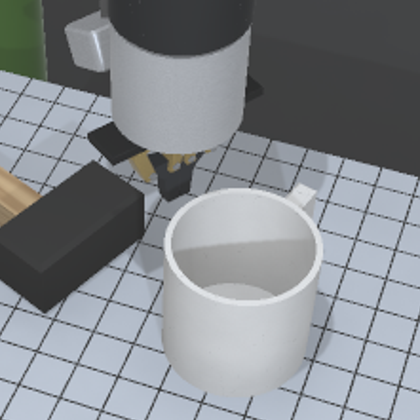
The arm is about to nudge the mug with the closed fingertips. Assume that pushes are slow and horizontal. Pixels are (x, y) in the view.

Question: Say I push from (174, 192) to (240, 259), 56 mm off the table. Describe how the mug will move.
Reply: It slides along with almost no turn.
